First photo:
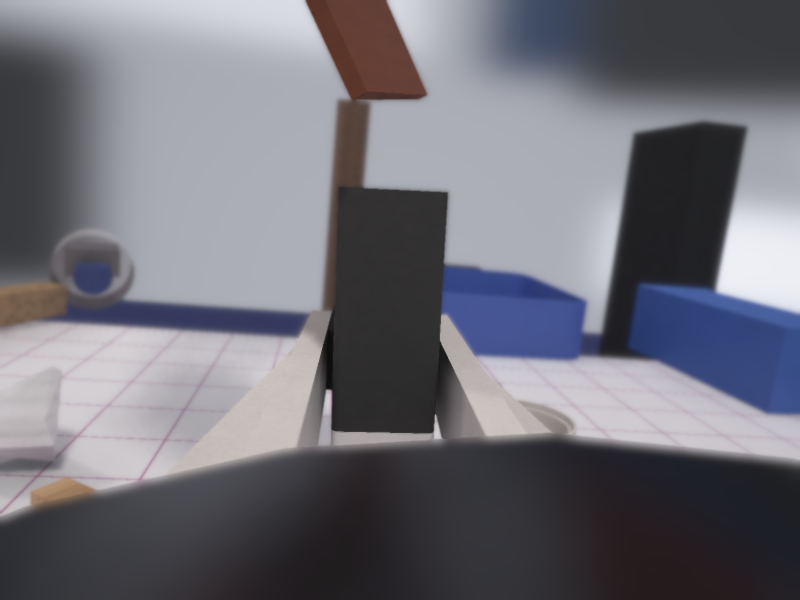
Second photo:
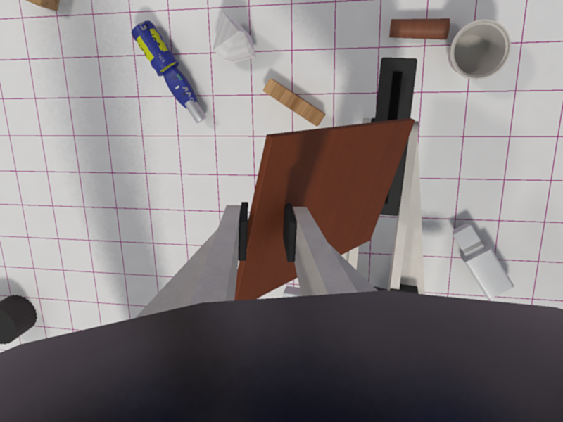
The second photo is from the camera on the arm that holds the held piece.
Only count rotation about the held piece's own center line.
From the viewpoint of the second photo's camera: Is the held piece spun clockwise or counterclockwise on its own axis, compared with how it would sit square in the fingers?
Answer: Clockwise
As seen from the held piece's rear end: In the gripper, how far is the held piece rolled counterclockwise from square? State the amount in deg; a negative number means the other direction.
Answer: -13
